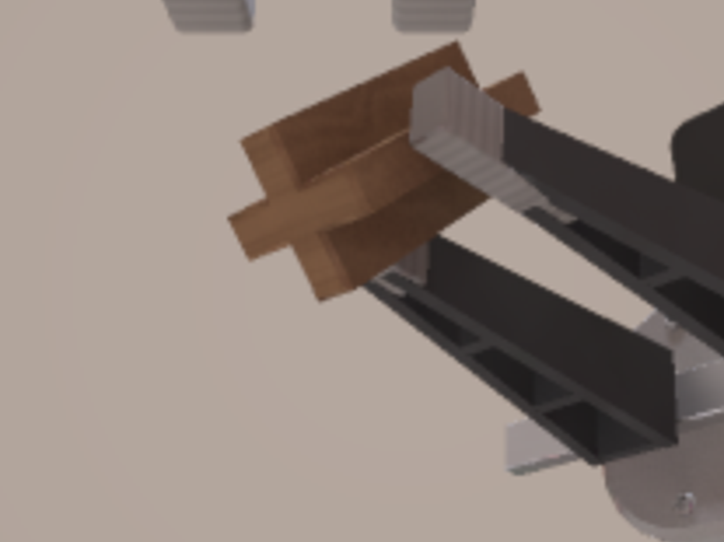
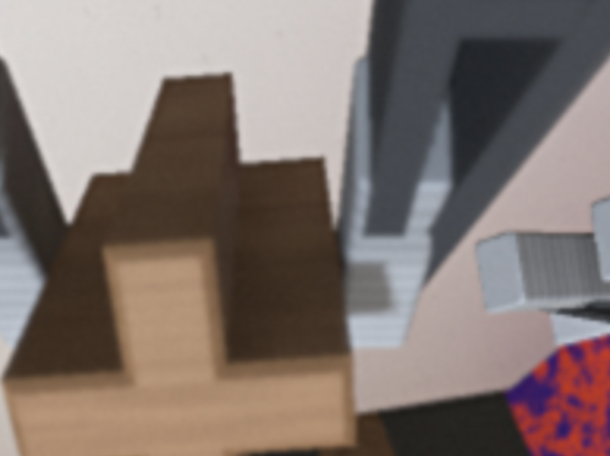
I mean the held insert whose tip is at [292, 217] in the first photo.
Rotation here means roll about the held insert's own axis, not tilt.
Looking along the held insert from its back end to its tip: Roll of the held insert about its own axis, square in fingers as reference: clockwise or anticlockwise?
anticlockwise

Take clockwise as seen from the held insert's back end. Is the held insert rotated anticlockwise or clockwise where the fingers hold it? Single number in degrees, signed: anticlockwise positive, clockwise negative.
4

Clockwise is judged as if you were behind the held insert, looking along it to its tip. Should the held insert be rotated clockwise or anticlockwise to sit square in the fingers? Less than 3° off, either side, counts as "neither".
clockwise

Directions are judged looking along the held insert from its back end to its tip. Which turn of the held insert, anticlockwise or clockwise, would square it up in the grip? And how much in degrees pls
4° clockwise
